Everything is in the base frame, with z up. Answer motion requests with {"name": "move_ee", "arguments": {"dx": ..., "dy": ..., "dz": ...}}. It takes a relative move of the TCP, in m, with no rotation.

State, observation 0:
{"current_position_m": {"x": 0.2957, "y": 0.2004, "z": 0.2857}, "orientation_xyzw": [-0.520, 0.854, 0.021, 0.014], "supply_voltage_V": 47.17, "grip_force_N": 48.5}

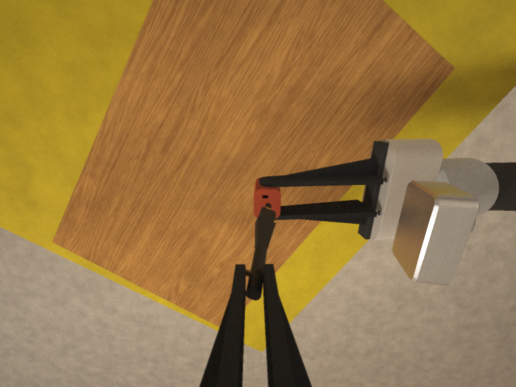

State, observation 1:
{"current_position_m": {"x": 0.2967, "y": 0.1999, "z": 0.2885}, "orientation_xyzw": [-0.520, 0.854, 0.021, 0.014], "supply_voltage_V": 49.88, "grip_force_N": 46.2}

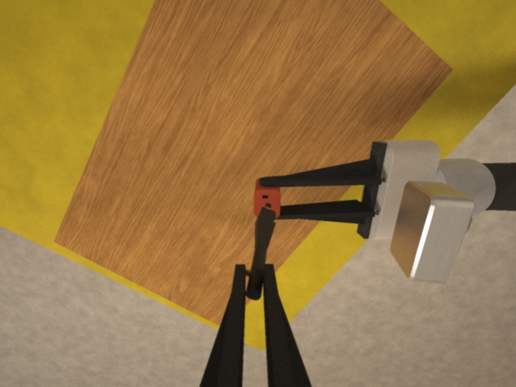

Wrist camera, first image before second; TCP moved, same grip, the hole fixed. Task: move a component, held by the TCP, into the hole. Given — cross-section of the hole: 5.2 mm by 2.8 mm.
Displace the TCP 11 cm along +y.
{"name": "move_ee", "arguments": {"dx": 0.0000, "dy": 0.1100, "dz": 0.0000}}
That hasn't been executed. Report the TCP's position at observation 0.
{"x": 0.2957, "y": 0.2004, "z": 0.2857}
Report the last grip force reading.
46.2 N
